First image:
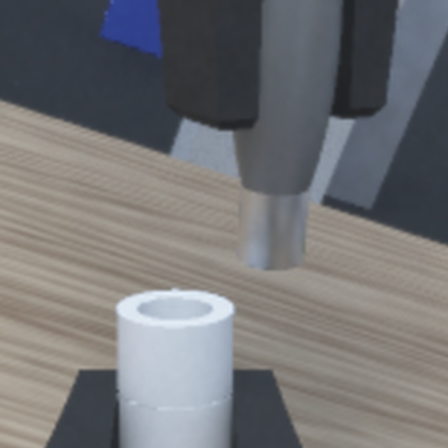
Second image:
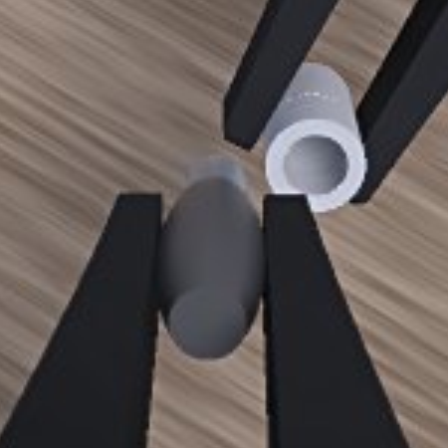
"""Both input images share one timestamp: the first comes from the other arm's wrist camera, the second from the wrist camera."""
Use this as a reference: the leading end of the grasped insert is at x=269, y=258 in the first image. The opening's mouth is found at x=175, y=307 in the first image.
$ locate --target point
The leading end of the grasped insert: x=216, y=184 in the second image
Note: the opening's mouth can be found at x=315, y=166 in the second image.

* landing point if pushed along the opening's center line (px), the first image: x=269, y=289
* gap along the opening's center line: 3.7 mm
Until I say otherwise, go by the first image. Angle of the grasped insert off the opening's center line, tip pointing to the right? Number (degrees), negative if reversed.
-3
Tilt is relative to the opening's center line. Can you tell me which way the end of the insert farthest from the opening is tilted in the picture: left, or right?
Right
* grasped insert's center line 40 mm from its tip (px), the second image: x=208, y=308
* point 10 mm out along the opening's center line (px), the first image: x=175, y=221
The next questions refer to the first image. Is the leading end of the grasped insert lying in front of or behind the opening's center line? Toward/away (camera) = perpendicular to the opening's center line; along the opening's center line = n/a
behind
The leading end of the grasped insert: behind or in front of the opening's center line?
behind
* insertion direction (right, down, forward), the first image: [0.00, 0.97, 0.25]
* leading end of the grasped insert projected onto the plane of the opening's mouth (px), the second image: x=216, y=172
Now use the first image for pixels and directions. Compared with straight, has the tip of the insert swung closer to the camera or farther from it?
farther
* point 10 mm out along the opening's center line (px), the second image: x=320, y=197
